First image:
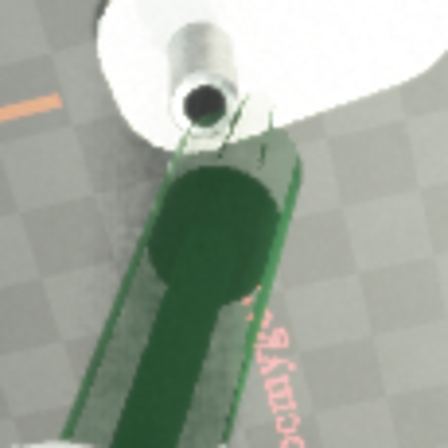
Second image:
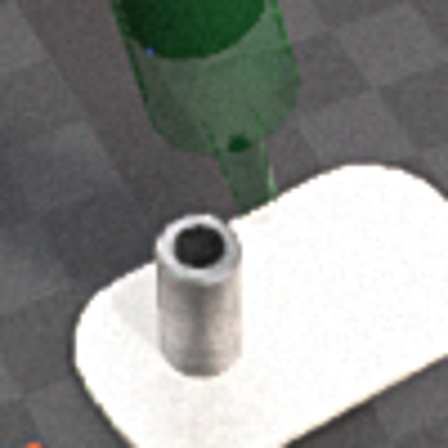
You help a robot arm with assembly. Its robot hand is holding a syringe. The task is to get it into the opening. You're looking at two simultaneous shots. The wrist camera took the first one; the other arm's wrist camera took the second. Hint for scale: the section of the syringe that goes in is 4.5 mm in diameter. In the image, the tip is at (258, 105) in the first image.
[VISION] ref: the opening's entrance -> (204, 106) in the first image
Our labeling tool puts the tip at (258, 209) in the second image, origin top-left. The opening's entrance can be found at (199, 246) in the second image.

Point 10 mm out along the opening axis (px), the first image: (207, 148)
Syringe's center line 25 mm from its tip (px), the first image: (222, 212)
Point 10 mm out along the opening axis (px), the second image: (197, 171)
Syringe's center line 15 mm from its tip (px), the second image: (224, 98)
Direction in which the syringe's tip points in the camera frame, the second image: [0.23, 0.75, 0.62]
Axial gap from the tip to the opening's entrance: 2 mm
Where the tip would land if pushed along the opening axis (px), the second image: (259, 227)
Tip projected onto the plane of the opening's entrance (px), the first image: (257, 96)
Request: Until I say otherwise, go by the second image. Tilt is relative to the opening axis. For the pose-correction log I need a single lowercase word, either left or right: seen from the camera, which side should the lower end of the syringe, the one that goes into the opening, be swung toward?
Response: left
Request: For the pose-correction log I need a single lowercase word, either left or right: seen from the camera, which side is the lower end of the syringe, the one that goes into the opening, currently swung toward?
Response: right
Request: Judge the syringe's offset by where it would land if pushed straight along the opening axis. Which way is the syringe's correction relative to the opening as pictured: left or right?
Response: Left
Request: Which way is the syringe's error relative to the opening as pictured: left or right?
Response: Right
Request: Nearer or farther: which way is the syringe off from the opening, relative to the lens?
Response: Farther
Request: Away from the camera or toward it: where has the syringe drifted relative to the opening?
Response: Away from it
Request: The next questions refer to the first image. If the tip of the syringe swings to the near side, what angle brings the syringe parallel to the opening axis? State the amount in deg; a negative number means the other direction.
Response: 2
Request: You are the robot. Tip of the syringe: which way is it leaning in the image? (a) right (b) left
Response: a
